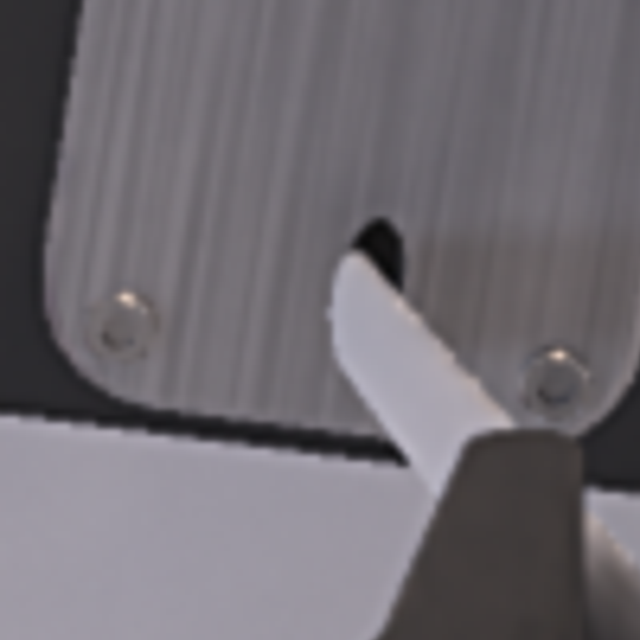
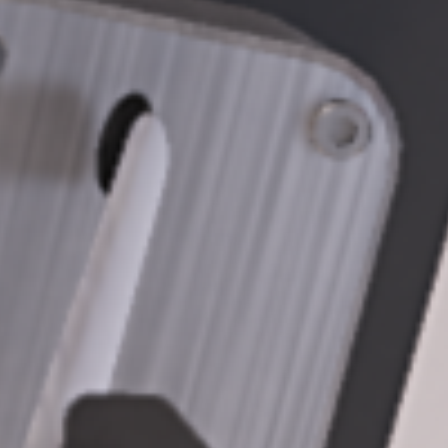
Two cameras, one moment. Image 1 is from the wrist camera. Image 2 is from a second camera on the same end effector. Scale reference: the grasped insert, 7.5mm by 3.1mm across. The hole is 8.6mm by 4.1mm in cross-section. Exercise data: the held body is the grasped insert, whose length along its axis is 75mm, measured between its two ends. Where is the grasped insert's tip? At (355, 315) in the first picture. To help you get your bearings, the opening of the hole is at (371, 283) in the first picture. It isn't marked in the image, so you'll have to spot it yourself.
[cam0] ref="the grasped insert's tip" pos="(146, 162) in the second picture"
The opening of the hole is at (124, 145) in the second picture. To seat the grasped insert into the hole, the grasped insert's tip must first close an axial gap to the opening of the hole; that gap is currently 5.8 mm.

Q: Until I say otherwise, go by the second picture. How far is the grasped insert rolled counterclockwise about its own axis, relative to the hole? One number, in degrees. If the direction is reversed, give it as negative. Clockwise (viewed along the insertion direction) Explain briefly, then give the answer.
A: Across its tip, its midline runs from (125, 160) to (167, 164)
Matched to the hole, that would run from (125, 156) to (166, 167)
So it's rolled about 9° counterclockwise
So: 9
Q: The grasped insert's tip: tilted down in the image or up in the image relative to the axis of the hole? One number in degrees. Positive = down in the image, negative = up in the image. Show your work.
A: Tip at (146, 162)
30 mm back along its center line: (101, 307)
If it were straight, that would be at (208, 250)
The difference has a component of 62.4 px down in the image
At about 16.02 px/mm, that's 62.4 / 16.02 = 3.9 mm
Its tail end leans asin(3.9 / 30) = 7° that way, so its tip points up in the image
So: -7
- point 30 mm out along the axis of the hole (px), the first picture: (361, 483)
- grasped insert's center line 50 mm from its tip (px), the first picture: (546, 552)
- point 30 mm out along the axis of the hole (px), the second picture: (180, 226)
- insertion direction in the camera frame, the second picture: [0.09, -0.19, 0.98]
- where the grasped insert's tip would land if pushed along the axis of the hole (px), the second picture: (136, 148)
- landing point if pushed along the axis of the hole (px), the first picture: (357, 281)
